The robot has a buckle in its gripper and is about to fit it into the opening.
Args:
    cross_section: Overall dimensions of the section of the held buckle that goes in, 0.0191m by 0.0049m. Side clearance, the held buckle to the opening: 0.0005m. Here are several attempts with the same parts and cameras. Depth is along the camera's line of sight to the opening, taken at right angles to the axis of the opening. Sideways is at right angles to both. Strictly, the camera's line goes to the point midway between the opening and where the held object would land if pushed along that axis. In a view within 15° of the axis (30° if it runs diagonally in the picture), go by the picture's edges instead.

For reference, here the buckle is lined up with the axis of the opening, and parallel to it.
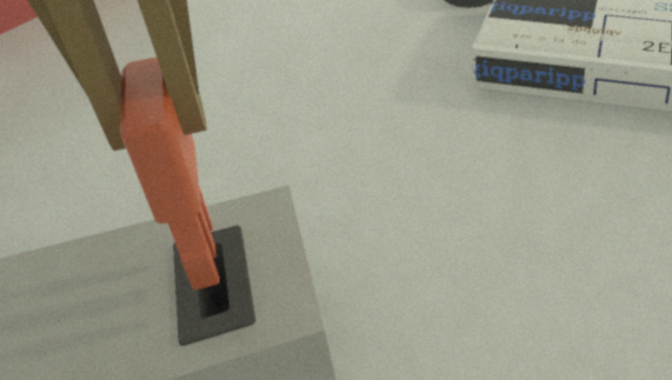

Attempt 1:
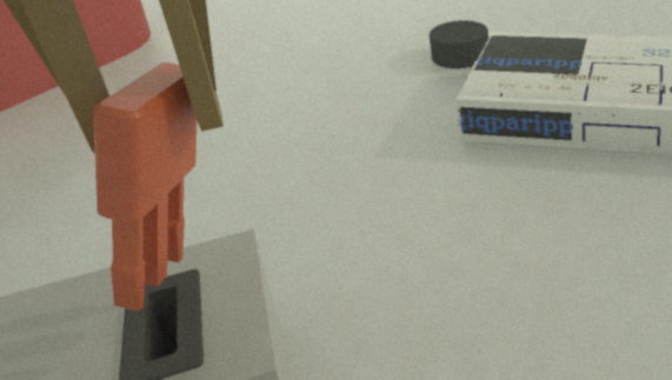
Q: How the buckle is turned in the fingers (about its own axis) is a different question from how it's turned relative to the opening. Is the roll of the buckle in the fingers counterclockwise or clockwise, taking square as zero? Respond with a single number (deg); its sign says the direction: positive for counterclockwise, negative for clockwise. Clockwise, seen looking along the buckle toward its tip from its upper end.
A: -27

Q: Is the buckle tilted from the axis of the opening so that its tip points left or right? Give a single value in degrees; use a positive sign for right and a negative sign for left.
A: -14

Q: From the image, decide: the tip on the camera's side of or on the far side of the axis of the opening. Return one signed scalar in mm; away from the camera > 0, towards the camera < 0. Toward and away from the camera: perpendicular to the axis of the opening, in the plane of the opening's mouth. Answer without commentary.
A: 2

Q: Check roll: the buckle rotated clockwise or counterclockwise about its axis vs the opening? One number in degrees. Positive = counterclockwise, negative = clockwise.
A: -27

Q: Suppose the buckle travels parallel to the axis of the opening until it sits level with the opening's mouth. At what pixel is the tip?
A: (162, 313)

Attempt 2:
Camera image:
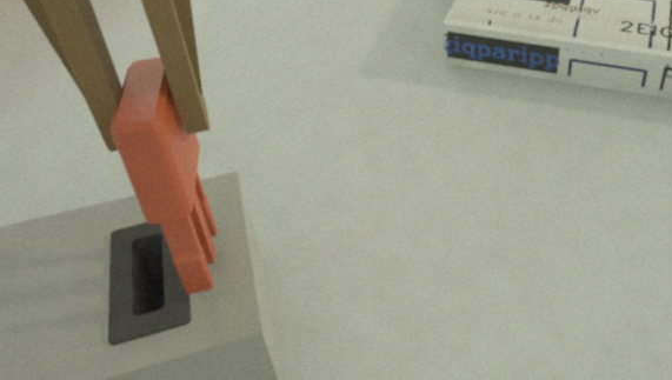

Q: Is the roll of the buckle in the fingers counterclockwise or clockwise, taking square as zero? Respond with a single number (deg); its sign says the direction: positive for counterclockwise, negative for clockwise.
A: -7

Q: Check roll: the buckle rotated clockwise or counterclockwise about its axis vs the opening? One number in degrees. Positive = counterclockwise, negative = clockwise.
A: -6

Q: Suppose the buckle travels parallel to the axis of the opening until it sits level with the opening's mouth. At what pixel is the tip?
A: (204, 264)

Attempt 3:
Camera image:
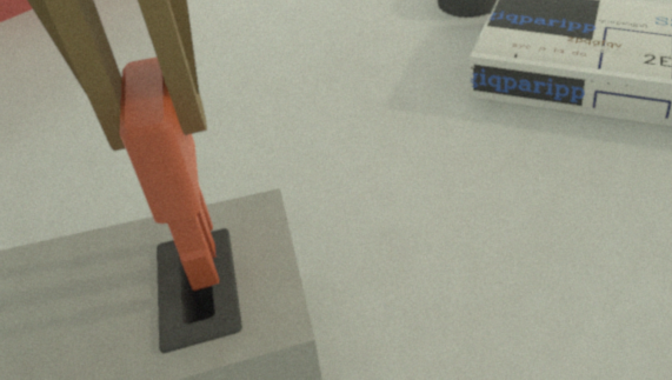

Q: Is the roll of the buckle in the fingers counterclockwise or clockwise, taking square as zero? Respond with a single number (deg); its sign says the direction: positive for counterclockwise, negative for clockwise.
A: 0

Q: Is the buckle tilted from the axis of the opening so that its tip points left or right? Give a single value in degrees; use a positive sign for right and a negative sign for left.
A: 3

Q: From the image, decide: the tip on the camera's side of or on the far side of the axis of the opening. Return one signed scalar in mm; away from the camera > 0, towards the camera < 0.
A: 5

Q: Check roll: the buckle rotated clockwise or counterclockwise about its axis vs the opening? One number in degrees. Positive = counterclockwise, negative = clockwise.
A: 0

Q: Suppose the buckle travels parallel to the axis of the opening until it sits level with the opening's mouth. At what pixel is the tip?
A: (204, 261)

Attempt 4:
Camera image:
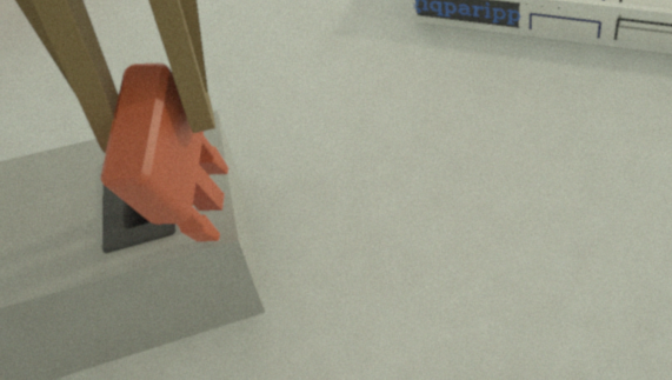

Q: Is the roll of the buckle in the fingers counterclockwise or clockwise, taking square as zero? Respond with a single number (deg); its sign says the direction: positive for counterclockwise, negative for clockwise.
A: -17

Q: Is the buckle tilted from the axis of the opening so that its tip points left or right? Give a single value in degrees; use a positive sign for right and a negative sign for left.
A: 10

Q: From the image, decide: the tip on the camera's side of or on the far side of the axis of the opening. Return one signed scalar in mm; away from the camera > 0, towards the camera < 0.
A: -16

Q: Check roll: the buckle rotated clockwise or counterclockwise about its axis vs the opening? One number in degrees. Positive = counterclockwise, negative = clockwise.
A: -19

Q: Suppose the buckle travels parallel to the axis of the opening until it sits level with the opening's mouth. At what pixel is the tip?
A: (216, 213)

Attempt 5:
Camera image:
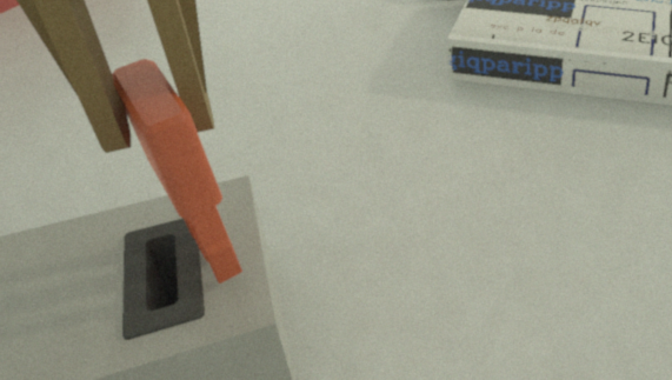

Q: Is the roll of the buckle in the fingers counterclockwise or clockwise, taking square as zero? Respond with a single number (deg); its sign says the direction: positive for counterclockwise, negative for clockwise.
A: 15

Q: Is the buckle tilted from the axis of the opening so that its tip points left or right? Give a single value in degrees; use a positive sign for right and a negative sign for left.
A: 3

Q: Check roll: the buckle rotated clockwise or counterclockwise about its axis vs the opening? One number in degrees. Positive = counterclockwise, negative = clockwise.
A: 15

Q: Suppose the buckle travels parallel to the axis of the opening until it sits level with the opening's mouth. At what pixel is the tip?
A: (217, 256)

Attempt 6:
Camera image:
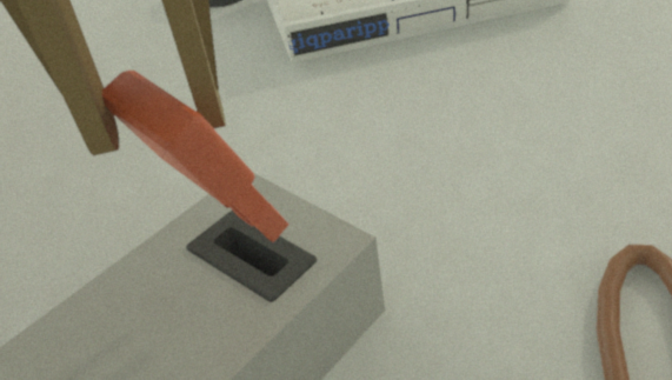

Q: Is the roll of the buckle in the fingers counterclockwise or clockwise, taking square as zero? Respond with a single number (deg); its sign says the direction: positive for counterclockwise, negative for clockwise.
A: 32

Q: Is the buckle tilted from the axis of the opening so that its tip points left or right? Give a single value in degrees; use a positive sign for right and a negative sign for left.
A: 17

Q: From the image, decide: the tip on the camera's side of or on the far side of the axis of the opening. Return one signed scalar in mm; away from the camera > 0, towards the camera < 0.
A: -5

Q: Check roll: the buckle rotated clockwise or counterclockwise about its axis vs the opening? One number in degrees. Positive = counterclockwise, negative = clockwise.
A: -5

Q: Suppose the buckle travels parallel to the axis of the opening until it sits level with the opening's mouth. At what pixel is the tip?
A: (267, 261)

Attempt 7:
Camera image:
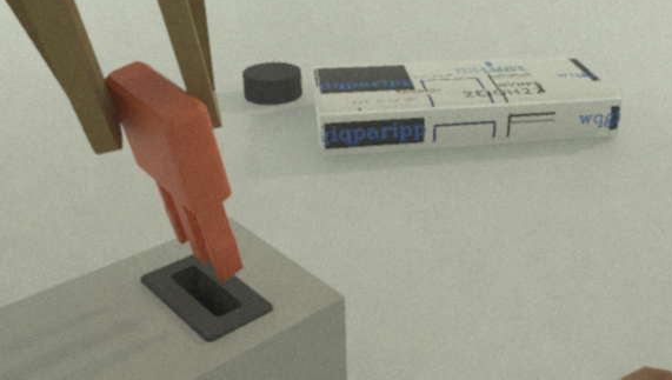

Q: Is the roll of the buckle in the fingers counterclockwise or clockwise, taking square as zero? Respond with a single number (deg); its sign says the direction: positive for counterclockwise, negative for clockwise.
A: 28

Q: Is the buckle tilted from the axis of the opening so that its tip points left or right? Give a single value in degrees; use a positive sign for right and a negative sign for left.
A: 9

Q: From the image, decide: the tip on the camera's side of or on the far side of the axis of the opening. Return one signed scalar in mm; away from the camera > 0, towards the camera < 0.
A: 1

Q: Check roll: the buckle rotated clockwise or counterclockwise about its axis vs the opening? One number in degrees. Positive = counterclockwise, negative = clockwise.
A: 1

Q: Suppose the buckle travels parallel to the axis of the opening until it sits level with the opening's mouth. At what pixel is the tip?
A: (213, 286)
